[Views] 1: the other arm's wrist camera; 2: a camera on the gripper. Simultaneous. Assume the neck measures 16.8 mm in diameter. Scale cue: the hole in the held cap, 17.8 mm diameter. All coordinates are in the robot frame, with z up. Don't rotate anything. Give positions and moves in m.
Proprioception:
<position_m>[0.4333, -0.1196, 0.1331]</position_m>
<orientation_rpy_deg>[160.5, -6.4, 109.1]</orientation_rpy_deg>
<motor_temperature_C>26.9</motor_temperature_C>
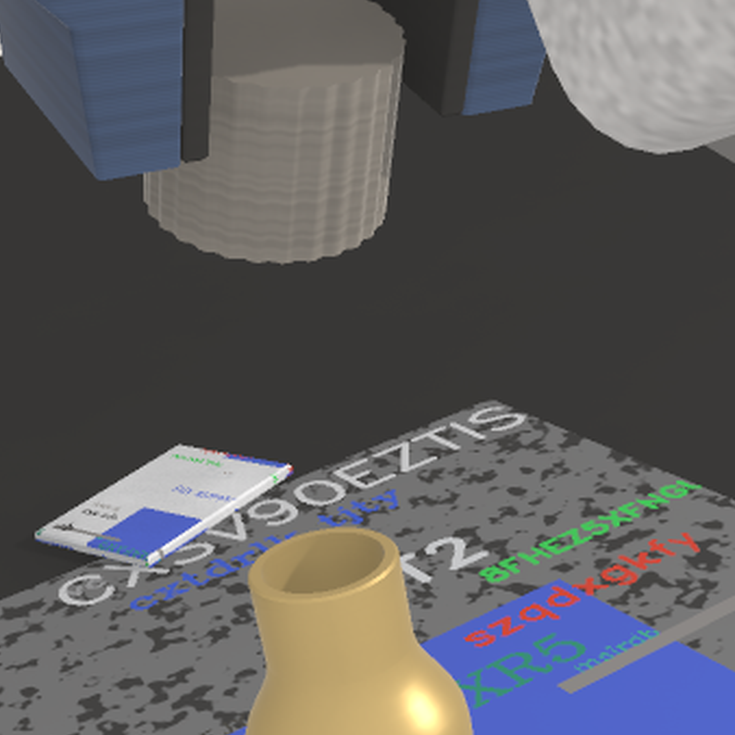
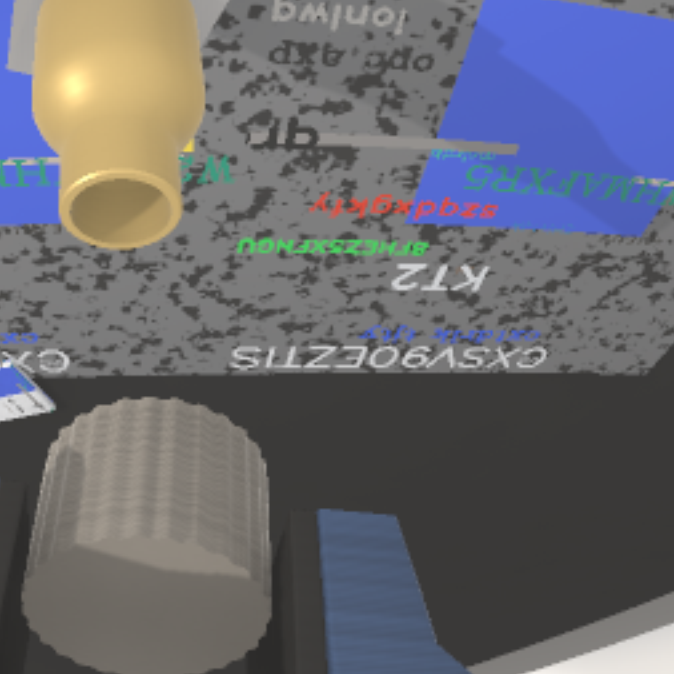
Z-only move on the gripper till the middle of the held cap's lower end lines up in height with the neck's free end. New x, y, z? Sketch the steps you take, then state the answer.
Now at [0.4333, -0.1196, 0.1331]
Move by [0.0000, 0.0000, -0.0434]
x: 0.4333 + 0.0000 = 0.4333
y: -0.1196 + 0.0000 = -0.1196
z: 0.1331 - 0.0434 = 0.0897
Answer: [0.4333, -0.1196, 0.0897]
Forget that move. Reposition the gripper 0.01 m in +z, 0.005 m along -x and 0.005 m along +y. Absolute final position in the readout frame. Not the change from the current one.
[0.4283, -0.1146, 0.1431]
